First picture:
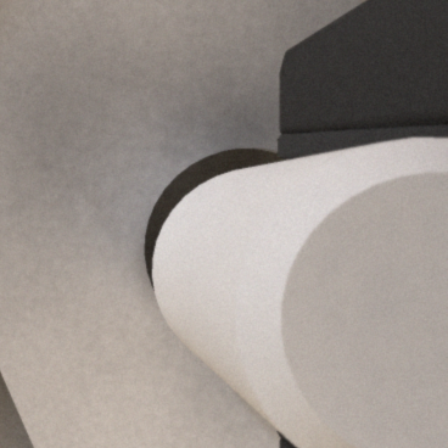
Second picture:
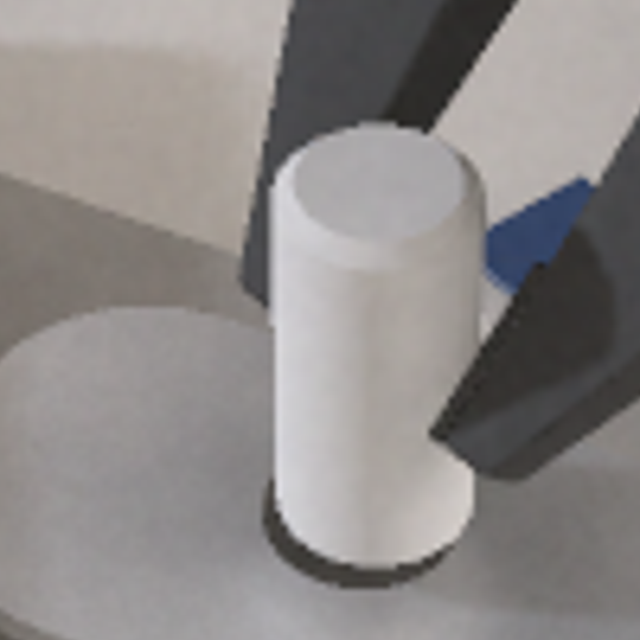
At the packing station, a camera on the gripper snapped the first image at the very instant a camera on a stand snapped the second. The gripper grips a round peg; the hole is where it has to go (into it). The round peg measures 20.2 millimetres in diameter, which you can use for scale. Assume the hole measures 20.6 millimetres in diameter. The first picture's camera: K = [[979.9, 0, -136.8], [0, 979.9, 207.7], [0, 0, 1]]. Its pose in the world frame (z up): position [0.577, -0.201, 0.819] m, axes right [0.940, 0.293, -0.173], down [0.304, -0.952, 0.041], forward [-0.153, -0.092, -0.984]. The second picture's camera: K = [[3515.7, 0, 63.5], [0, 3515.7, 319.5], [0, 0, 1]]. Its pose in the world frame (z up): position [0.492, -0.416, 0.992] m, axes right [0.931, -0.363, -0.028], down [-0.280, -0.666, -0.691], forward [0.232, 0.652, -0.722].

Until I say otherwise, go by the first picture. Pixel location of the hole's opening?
(248, 248)
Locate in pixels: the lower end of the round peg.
(255, 270)
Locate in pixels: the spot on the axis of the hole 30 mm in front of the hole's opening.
(338, 283)
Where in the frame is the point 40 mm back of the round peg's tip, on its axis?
(405, 312)
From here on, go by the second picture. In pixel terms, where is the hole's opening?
(360, 512)
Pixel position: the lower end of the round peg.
(374, 506)
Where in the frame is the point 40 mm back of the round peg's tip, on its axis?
(378, 221)
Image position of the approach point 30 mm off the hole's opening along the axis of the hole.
(371, 312)
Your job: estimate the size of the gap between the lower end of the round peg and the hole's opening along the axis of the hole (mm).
2.7 mm
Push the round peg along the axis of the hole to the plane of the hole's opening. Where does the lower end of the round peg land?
(373, 523)
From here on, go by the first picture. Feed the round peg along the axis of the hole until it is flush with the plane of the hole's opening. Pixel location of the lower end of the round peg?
(249, 267)
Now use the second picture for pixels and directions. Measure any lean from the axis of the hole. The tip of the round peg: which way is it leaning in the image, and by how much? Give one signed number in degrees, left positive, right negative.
-1.7°
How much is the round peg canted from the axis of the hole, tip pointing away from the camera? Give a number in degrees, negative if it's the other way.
-1.7
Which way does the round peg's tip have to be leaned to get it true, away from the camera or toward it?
Away
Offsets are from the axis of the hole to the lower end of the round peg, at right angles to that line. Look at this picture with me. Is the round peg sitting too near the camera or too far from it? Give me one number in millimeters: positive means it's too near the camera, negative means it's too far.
+1.3 mm
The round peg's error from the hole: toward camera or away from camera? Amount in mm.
Toward camera, 1.3 mm.
